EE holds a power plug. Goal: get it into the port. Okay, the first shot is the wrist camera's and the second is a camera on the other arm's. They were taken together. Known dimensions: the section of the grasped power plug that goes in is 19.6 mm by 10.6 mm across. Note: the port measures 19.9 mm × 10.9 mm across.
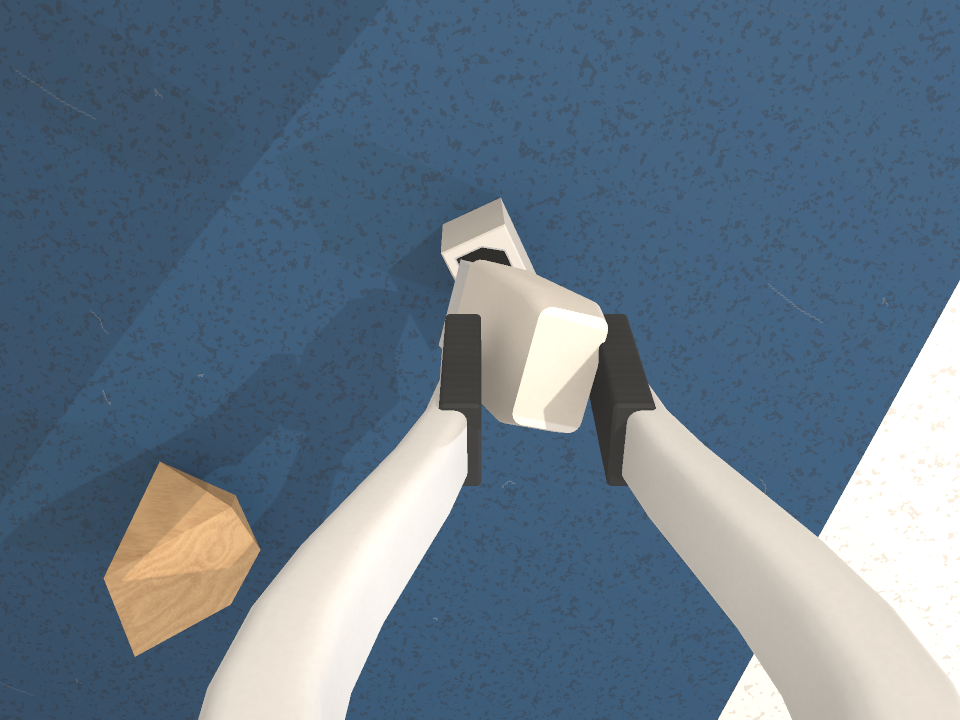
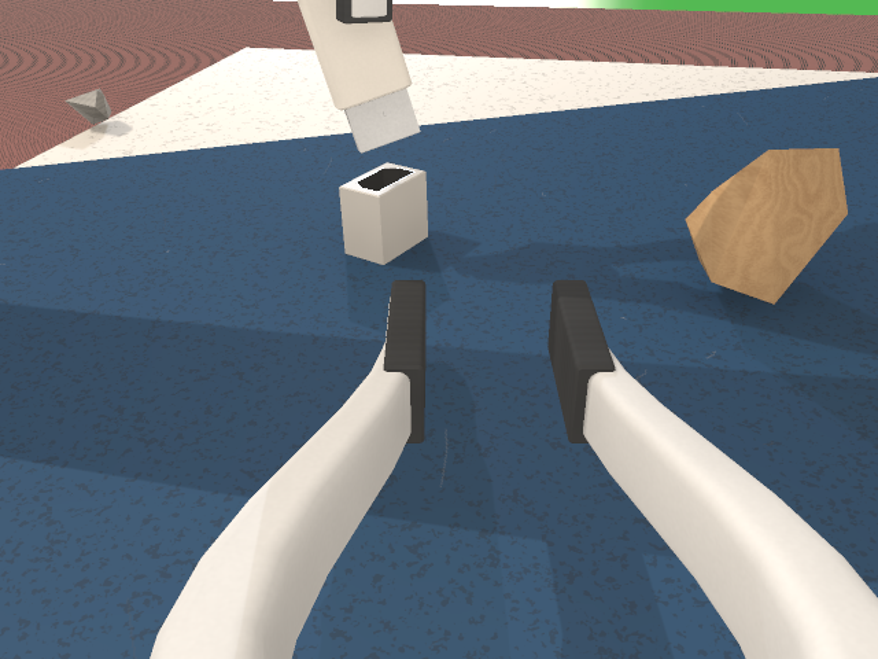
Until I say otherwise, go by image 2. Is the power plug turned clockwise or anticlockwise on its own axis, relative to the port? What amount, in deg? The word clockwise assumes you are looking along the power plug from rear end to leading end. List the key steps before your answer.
Across its leading end, its midline runs from (358, 151) to (417, 130)
Matched to the port, that would run from (369, 151) to (406, 130)
So it's rolled about 42° clockwise
=> clockwise, 42°
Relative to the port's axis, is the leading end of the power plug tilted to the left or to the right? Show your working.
Leading end at (388, 140)
30 mm back along its center line: (355, 44)
If it were straight, that would be at (382, 41)
The difference has a component of 26.8 px to the left
At about 3.38 px/mm, that's 26.8 / 3.38 = 7.9 mm
Its rear end leans asin(7.9 / 30) = 15° that way, so its leading end points to the right
=> right
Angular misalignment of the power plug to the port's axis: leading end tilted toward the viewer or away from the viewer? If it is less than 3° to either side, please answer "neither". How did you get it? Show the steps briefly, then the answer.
If it were straight, the power plug would be seen about 71° from end-on
It's seen about 81° from end-on
Its rear end leans 81 - 71 = 10° away from the viewer, so its leading end points toward the viewer
=> toward
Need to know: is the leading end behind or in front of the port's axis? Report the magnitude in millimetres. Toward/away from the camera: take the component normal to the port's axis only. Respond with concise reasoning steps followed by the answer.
Image 2: leading end at (388, 140), port at (383, 178)
Image 1: leading end at (471, 307), port at (495, 285)
Let g be the gap along the axis, d the offset away from image 2's camera, and s the offset to the right in image 2
s ≈ 2.4 mm
In image 2 it looks 11.4 mm out along the axis: 0.93 g + 0.36 d = 11.4
In image 1 it looks -5.7 mm across the axis (right is positive): 0.85 d - 0.53 s = -5.7
Solving: g = 14.3 mm, d = -5.2 mm
=> in front, 5.2 mm
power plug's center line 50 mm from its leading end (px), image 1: (551, 365)
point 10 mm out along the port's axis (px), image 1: (496, 301)
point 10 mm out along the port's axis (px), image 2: (381, 148)
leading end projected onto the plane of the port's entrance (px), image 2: (390, 183)
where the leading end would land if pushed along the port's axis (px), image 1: (471, 285)
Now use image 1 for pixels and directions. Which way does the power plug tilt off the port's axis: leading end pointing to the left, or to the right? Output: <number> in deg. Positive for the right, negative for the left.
-16
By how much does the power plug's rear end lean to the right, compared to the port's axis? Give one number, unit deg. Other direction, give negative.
16
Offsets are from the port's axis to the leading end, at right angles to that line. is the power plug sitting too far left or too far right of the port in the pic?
too far left
